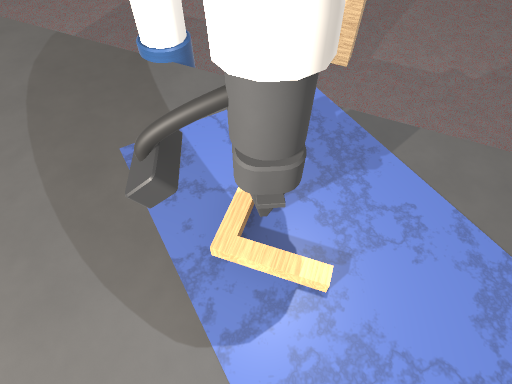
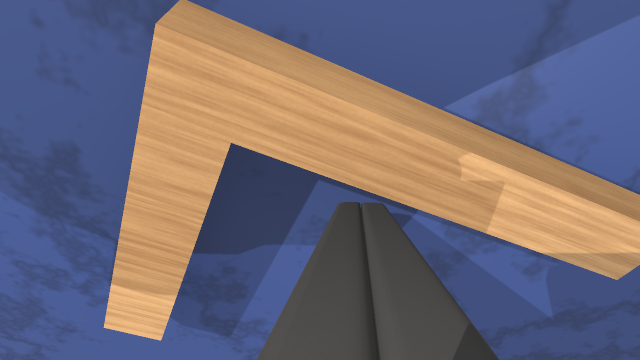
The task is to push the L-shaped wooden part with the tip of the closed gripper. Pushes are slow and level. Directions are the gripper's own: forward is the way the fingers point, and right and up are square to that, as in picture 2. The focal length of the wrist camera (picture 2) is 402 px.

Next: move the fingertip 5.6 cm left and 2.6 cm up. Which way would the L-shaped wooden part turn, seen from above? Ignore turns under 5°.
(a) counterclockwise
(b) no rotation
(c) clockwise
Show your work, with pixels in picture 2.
The push goes from (360, 210) to (142, 131).
In picture 2, it goes mostly left.
The center of mass is at (310, 193).
The push's line passes through the center of mass.
Pushing left, through the center of mass, slides it with almost no turn.
Answer: b

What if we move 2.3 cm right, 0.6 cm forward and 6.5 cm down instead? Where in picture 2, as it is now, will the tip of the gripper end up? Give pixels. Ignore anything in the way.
(404, 320)

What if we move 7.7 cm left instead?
(95, 205)

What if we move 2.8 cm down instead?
(354, 271)
